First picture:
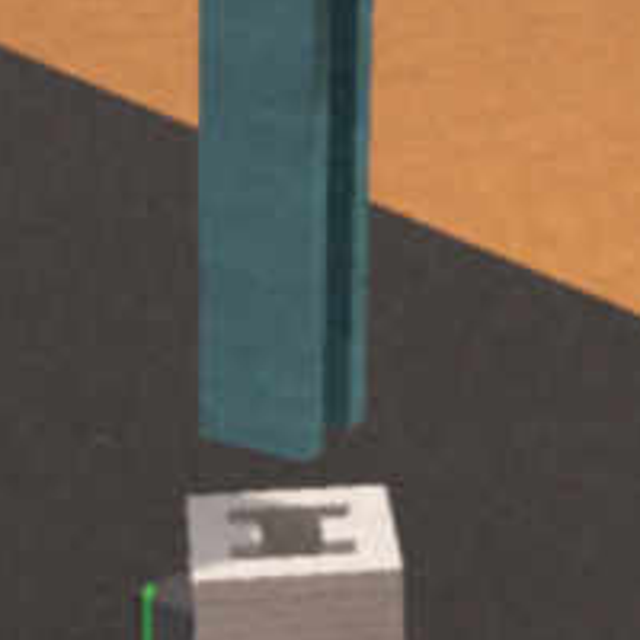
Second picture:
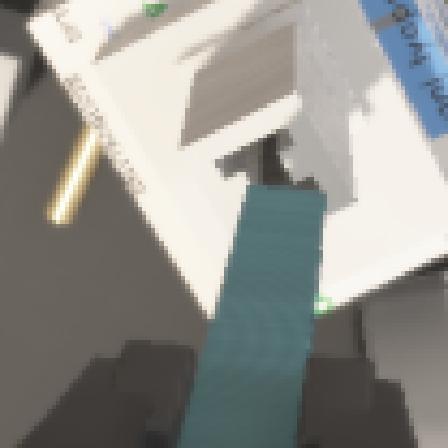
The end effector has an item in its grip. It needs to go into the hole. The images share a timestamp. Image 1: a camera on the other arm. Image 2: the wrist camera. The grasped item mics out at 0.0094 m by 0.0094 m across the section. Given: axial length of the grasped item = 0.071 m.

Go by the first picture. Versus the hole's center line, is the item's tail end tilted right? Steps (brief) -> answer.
Tip at (282, 427)
30 mm back along its center line: (286, 55)
If it were straight, that would be at (265, 50)
The difference has a component of 21.2 px right
At about 13.62 px/mm, that's 21.2 / 13.62 = 1.6 mm
Its tail end leans asin(1.6 / 30) = 3° that way, so its tip points left
=> Yes
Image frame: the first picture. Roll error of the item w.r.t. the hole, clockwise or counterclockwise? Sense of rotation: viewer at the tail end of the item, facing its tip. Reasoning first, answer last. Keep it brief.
Across its tip, its midline runs from (230, 414) to (335, 440)
Matched to the hole, that would run from (222, 427) to (342, 426)
So it's rolled about 32° clockwise
=> Clockwise
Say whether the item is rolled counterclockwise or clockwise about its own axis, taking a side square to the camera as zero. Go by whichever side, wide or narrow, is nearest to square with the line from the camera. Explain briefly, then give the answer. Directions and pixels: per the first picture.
Across its tip, its midline runs from (230, 414) to (335, 440)
Square to the camera, that would run from (222, 426) to (342, 428)
So it's rolled about 28° clockwise
=> Clockwise
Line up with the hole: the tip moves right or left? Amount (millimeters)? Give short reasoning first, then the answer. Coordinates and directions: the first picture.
Tip at (282, 427), hole at (291, 531)
Gap along the axis ≈ 7.2 mm
Pushed straight in, it lands at (286, 511)
Its miss has a component of 4.4 px left
Scale that way ≈ 12.75 px/mm
Offset = 4.4 / 12.75 = 0.3 mm
=> Right, 0.3 mm
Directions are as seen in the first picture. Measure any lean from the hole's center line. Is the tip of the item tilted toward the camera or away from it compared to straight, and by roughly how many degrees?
Away from the camera, 2°
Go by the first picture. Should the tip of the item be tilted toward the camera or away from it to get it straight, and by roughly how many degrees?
Toward the camera, 2°
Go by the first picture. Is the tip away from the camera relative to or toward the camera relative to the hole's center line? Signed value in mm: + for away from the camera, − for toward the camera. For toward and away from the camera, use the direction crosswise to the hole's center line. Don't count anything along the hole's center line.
+3.9
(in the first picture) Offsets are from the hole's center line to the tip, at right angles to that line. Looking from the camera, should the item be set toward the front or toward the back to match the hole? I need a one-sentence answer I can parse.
It should be set toward the front.
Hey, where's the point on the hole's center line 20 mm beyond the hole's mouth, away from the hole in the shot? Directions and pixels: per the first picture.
(280, 289)
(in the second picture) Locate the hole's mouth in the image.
(268, 177)
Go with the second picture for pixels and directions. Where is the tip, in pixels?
(284, 225)
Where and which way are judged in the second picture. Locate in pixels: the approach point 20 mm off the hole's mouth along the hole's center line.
(265, 240)
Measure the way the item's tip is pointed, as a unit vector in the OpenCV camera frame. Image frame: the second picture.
[-0.03, -0.41, 0.91]
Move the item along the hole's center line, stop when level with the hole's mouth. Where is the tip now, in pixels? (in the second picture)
(285, 203)
